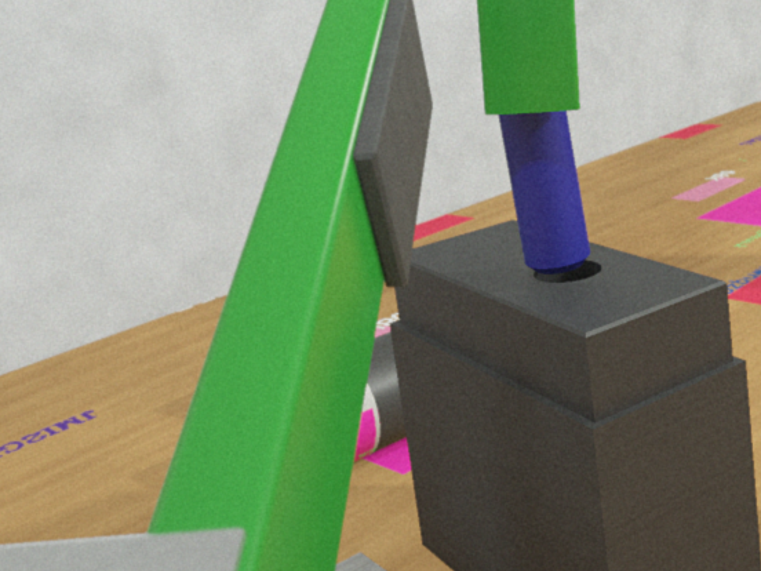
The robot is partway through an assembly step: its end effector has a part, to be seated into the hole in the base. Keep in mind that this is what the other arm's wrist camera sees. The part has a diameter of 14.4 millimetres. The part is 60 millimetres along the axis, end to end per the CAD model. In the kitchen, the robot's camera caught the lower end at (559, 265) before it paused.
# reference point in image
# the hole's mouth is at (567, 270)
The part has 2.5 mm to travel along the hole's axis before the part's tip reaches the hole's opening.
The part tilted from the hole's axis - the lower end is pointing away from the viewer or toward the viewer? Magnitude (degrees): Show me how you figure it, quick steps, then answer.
Lower end at (559, 265)
30 mm back along its center line: (535, 131)
If it were straight, that would be at (543, 130)
The difference has a component of 0.2 px away from the viewer
At about 0.87 px/mm, that's 0.2 / 0.87 = 0.2 mm
Its back end leans asin(0.2 / 30) = 0° that way
=> 0 degrees

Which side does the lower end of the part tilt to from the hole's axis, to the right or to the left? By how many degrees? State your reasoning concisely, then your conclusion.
Lower end at (559, 265)
30 mm back along its center line: (535, 131)
If it were straight, that would be at (543, 130)
The difference has a component of 8.2 px to the left
At about 4.73 px/mm, that's 8.2 / 4.73 = 1.7 mm
Its back end leans asin(1.7 / 30) = 3° that way, so its lower end points to the right
=> Right, 3 degrees

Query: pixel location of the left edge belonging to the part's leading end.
(535, 269)

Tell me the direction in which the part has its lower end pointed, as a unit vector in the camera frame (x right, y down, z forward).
[0.16, 0.97, 0.20]

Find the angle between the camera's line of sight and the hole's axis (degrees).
72 degrees

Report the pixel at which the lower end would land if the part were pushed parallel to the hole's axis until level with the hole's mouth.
(560, 277)

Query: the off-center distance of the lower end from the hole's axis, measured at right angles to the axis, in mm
4.0 mm
